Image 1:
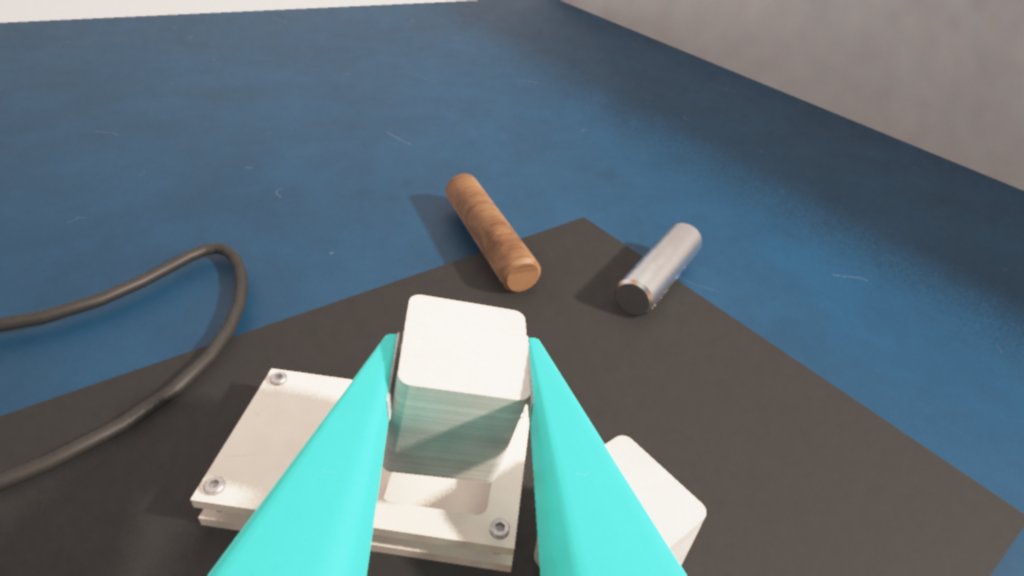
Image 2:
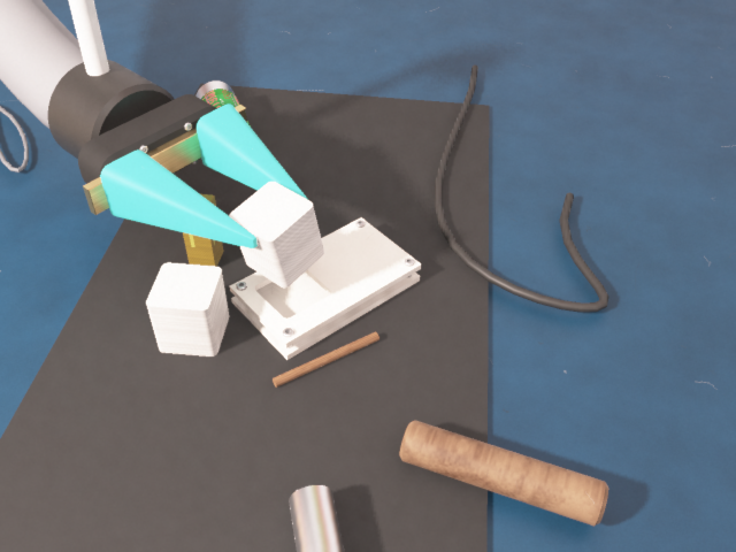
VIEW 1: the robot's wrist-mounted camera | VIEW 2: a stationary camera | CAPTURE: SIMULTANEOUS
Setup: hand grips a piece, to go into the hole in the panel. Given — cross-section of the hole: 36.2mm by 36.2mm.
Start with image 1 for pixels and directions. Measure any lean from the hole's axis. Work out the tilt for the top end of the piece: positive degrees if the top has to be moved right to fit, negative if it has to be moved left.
-10°
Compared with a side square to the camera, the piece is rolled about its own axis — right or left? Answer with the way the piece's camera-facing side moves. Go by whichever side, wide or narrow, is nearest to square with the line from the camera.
Right
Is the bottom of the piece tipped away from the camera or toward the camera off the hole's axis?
Away
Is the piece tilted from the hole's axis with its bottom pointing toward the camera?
No
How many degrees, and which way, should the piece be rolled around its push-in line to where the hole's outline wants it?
9° clockwise.
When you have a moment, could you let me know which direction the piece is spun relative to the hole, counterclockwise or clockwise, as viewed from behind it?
Counterclockwise
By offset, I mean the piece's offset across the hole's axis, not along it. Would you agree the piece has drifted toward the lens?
Yes
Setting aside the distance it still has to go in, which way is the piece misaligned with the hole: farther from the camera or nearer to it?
Nearer
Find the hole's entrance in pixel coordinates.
(443, 463)
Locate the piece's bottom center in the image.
(442, 429)
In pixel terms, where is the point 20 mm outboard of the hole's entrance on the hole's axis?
(444, 427)
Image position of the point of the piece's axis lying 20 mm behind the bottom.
(454, 389)
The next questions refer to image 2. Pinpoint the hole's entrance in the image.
(292, 290)
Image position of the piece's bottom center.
(285, 257)
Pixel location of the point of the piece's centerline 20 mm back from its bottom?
(278, 234)
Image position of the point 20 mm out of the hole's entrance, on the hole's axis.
(290, 266)
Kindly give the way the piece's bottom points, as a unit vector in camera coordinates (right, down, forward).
[0.12, 0.64, 0.76]
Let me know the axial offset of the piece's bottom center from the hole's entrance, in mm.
24.7
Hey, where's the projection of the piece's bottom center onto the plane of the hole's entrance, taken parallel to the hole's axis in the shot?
(287, 286)
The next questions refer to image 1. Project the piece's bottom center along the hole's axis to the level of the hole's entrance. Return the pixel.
(442, 474)
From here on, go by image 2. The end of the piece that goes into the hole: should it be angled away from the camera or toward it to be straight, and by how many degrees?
Toward the camera, 5°
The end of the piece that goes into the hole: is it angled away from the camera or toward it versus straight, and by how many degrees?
Away from the camera, 5°
